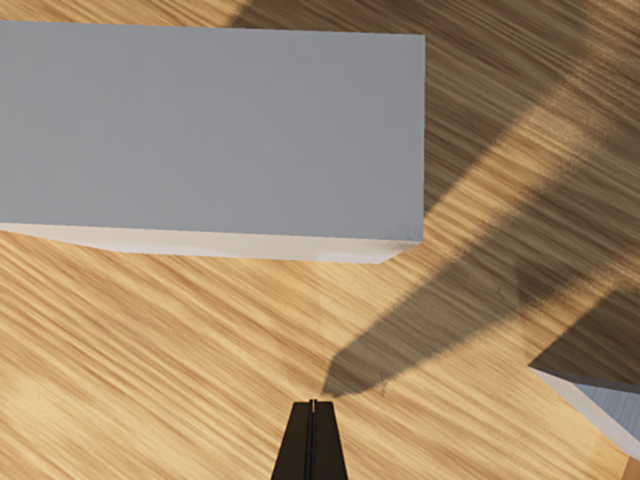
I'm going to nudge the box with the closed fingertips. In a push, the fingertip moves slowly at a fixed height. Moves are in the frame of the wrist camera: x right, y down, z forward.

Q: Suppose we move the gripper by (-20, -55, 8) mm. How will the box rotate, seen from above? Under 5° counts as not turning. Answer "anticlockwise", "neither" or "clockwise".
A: neither

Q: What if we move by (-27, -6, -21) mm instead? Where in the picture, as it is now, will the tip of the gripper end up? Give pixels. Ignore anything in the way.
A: (192, 430)

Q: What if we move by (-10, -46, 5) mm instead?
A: (281, 248)

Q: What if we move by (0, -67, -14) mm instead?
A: (314, 163)
